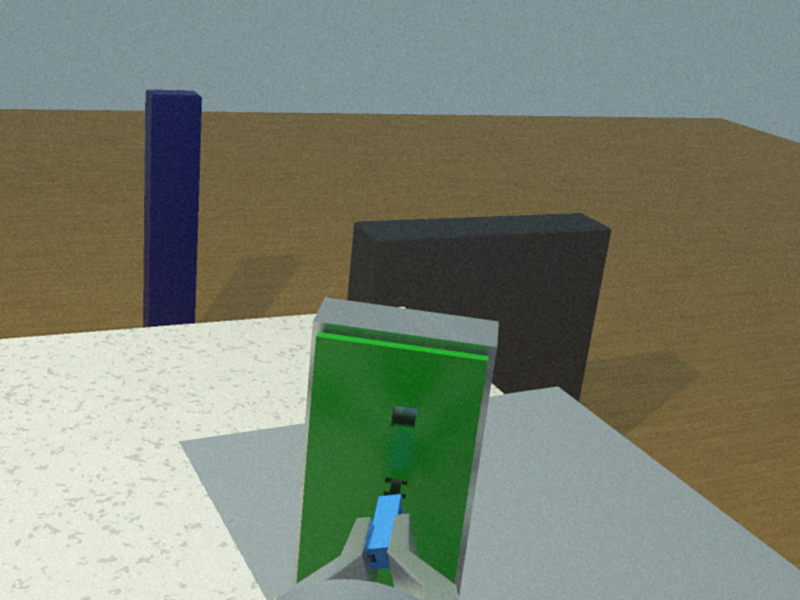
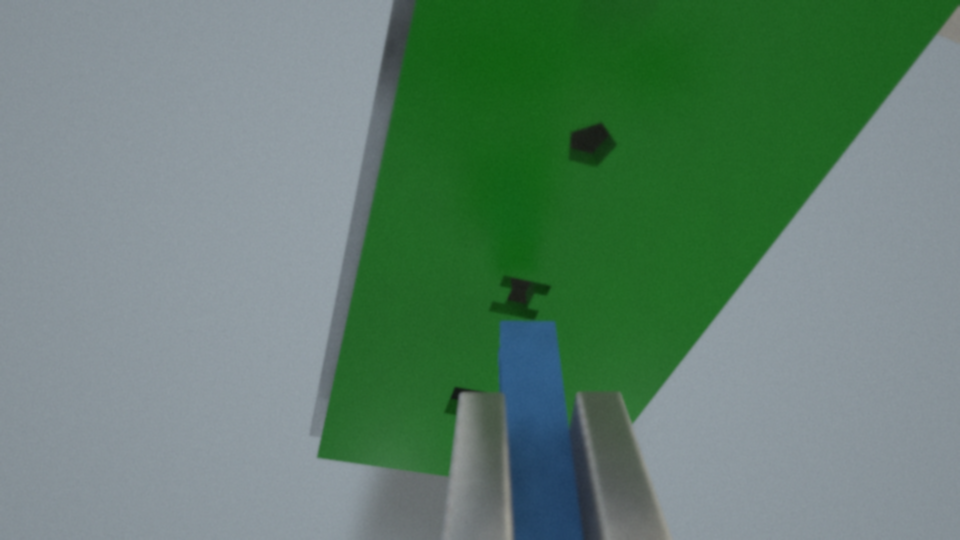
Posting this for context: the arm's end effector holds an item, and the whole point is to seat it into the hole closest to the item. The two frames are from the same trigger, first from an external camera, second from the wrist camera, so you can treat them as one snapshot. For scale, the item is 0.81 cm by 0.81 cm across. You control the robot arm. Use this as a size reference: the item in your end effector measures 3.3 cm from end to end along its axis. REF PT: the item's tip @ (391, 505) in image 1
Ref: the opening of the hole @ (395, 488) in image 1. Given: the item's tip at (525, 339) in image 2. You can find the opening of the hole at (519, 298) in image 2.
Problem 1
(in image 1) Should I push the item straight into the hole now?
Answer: No. Turn the item 16° clockwise, as seen from its rear end. Shift the item 1 mm towards the camera. Then push it straight in.
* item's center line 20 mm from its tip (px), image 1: (385, 535)
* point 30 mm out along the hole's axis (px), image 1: (385, 534)
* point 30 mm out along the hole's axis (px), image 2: (535, 459)
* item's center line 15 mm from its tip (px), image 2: (532, 423)
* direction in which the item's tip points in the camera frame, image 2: [0.00, -0.66, 0.75]
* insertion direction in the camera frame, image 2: [-0.02, -0.65, 0.76]
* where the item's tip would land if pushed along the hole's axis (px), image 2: (521, 294)
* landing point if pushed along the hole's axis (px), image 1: (395, 490)
